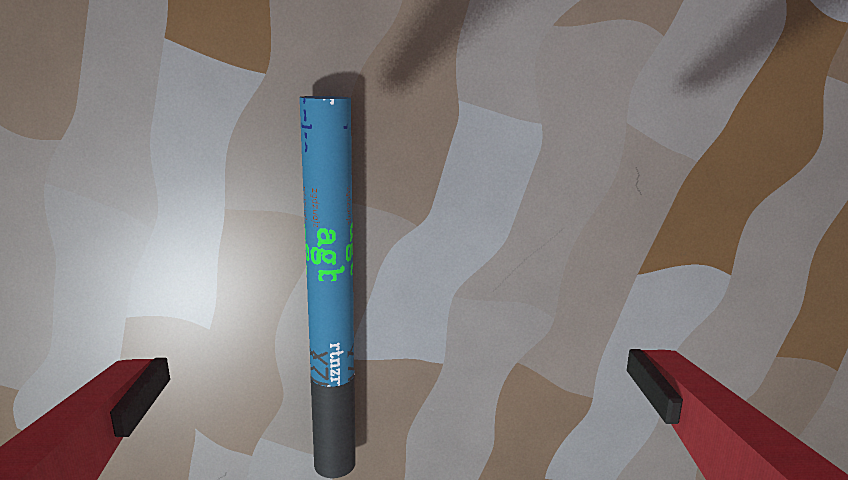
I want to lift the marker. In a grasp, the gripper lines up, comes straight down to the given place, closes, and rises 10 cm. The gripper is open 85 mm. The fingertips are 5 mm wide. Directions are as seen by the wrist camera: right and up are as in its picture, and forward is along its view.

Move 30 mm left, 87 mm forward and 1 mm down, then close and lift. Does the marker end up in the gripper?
No

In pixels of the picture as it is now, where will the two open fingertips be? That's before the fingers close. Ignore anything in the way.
(200, 312) and (448, 309)

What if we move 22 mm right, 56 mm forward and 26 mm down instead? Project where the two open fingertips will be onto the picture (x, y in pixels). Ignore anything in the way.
(339, 412) and (632, 405)

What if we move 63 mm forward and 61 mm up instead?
(267, 114) and (550, 114)
